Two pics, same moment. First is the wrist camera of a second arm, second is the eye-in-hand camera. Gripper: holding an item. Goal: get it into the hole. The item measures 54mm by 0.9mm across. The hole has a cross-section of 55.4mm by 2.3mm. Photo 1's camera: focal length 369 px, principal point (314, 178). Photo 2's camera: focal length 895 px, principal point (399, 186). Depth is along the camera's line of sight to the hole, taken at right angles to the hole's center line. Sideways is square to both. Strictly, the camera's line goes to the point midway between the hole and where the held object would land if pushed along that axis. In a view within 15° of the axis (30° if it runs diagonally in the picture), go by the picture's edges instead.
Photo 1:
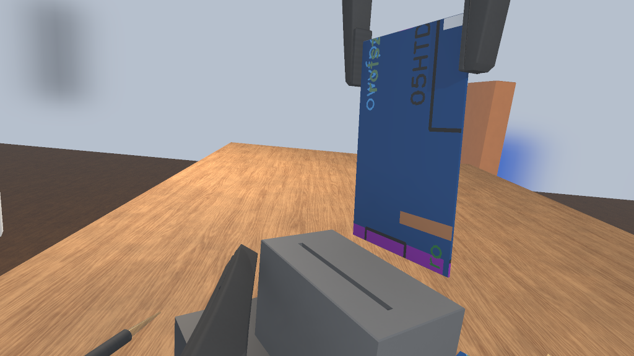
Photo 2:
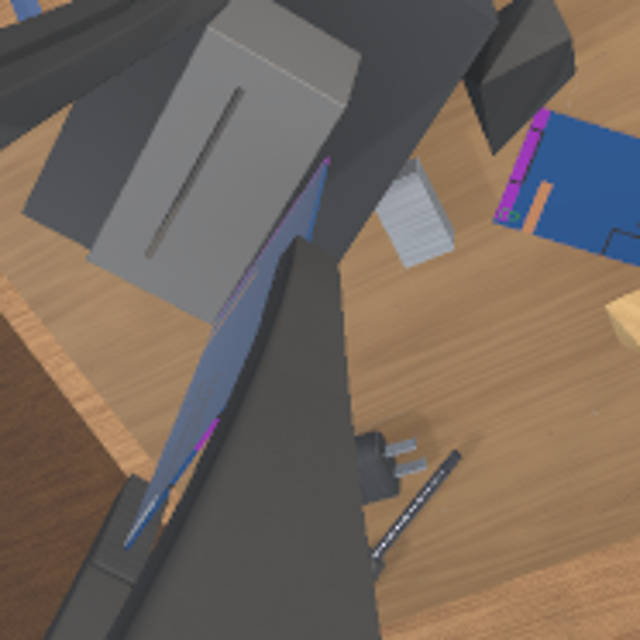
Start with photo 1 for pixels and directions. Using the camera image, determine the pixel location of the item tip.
(393, 252)
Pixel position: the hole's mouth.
(337, 270)
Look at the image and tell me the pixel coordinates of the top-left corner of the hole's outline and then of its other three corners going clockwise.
(297, 243), (302, 242), (393, 308), (387, 310)
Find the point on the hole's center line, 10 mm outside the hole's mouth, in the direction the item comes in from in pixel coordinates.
(340, 245)
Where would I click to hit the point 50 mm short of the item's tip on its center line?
(402, 127)
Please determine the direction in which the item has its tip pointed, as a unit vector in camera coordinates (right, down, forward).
[-0.04, 0.99, 0.14]
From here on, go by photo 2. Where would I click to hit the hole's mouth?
(192, 177)
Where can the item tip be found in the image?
(271, 240)
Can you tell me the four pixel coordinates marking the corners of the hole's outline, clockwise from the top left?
(237, 86), (245, 91), (151, 259), (143, 255)
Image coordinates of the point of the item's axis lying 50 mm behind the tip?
(239, 335)
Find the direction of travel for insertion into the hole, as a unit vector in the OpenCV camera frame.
[0.04, -0.41, 0.91]
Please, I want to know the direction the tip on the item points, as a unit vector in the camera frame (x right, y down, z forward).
[0.00, -0.33, 0.94]
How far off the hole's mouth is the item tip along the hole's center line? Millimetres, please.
4.3 mm
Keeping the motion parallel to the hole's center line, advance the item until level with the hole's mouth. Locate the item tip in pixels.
(274, 233)
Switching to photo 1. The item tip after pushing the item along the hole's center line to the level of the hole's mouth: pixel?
(392, 262)
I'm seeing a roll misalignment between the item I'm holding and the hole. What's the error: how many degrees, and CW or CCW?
3° CW
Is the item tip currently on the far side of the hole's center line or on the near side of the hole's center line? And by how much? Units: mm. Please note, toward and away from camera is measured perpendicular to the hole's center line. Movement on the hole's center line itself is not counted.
Far side, 15.6 mm
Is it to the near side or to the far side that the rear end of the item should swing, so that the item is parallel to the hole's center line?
Near side
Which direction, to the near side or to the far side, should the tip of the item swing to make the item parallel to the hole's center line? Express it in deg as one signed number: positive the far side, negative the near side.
+4
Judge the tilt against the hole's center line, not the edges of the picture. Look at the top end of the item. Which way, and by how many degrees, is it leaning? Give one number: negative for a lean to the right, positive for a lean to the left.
+4°
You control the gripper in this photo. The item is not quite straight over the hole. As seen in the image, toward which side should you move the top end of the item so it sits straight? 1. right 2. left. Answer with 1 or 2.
1
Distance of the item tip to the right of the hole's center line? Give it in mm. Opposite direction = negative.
+20.1
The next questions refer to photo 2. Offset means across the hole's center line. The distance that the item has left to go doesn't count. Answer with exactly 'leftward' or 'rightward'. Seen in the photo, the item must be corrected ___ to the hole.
leftward
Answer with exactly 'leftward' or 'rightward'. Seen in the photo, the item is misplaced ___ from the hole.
rightward
